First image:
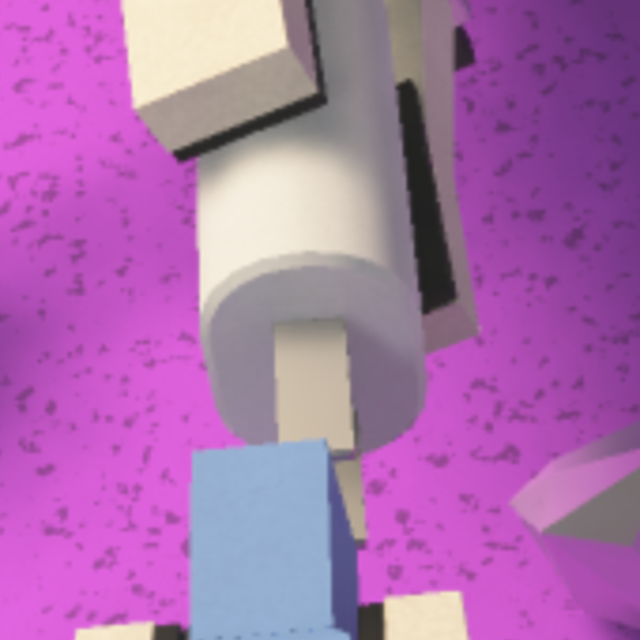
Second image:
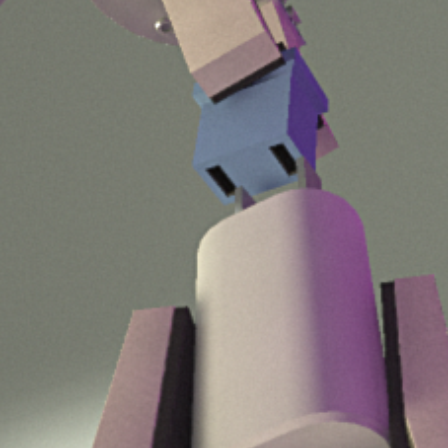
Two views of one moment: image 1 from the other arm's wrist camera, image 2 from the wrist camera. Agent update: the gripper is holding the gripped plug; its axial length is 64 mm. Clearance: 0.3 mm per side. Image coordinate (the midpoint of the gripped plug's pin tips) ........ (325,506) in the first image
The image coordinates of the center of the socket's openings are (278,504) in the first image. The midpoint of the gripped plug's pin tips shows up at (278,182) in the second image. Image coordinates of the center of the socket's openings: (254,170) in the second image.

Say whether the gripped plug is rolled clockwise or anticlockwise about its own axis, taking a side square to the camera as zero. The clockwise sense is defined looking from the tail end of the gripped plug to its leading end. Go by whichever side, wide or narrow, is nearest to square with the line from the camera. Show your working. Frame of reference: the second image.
Across its leading end, its midline runs from (244,198) to (312,166)
Square to the camera, that would run from (237,184) to (317,180)
So it's rolled about 29° anticlockwise
Answer: anticlockwise
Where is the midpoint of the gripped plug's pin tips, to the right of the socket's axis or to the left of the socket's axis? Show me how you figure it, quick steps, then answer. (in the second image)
Leading end at (278,182), socket at (254,170)
Gap along the axis ≈ 1.0 mm
Pushed straight in, it lands at (278,178)
Its miss has a component of 24.6 px to the right
Scale that way ≈ 5.63 px/mm
Offset = 24.6 / 5.63 = 4.4 mm
Answer: right
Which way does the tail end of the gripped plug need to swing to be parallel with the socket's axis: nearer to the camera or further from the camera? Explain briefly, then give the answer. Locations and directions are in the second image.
If it were straight, the gripped plug would be seen about 44° from end-on
It's seen about 38° from end-on
Its tail end leans 44 - 38 = 6° nearer to the camera, so its leading end points further from the camera
Answer: further
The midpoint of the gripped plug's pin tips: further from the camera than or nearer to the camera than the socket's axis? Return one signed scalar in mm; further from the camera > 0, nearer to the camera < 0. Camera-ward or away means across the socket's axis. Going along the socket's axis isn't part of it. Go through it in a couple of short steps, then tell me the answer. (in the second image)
The second image: leading end at (278,182), socket at (254,170)
The first image: leading end at (325,506), socket at (278,504)
Let g be the gap along the axis, d the offset away from the second image's camera, and s the offset to the right in the second image
s ≈ 4.4 mm
In the second image it looks 1.7 mm out along the axis: 0.68 g + 0.73 d - 0.01 s = 1.7
In the first image it looks 4.0 mm across the axis (right is positive): 0.74 d + 0.67 s = 4.0
Solving: g = 1.0 mm, d = 1.4 mm
Answer: 1.4
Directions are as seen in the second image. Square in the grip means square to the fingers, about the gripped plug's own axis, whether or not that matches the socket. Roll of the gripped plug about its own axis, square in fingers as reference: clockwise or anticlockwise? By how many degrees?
21° anticlockwise
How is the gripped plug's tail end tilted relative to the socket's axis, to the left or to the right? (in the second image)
right
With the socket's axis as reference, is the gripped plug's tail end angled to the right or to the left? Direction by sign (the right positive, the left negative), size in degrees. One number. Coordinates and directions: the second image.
5
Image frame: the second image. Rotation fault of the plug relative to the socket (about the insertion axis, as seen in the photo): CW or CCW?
CCW
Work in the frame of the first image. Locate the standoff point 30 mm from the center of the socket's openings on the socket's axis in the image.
(274,232)
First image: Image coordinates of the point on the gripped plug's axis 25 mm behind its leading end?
(313,304)
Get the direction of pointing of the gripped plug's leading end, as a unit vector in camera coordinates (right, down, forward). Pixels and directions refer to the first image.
[0.14, 0.78, -0.61]
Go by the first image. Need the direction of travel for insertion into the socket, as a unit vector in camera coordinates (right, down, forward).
[0.11, 0.85, -0.51]
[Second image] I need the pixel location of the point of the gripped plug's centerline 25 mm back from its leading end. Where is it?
(283,277)
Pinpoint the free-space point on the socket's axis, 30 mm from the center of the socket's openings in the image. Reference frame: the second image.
(241,298)
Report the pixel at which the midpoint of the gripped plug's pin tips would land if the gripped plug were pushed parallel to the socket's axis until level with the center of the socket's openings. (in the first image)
(325,517)
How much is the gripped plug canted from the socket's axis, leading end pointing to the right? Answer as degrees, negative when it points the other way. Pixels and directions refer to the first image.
1
